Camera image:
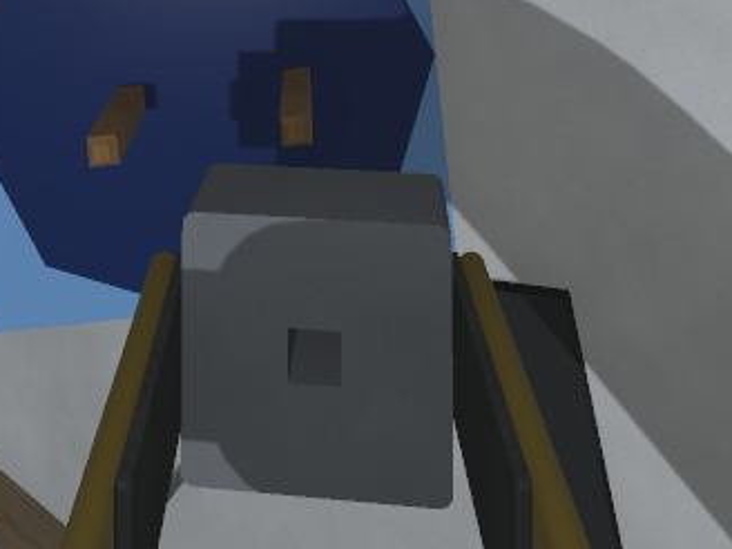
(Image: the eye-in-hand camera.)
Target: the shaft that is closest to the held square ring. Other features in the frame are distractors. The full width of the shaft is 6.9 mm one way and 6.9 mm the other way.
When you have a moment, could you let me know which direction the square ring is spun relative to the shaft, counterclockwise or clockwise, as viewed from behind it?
Clockwise

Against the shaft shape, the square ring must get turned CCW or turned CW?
CCW

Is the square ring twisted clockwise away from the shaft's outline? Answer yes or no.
Yes

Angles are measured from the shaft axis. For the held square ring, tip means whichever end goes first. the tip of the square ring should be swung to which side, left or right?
left

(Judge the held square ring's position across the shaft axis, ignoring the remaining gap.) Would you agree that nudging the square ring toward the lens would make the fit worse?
No

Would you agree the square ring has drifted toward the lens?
No

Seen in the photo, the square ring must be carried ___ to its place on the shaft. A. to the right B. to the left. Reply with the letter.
B

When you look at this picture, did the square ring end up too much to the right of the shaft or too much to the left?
right
